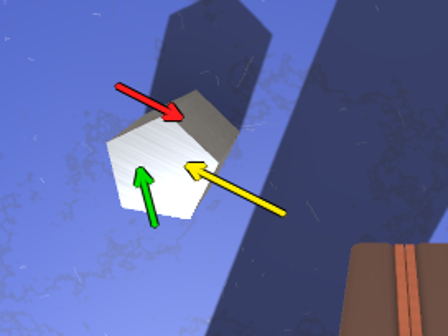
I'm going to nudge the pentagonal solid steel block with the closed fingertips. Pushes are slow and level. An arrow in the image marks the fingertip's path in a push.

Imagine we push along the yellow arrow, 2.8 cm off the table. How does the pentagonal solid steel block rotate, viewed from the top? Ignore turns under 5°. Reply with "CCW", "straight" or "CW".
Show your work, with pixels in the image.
The push goes from (283, 213) to (188, 166).
In the image, it goes mostly left.
The center of mass is at (176, 152). Projected to the push's height, it's at (171, 158).
The push's line passes through the center of mass.
Pushing left, through the center of mass, slides it with almost no turn.
Answer: straight
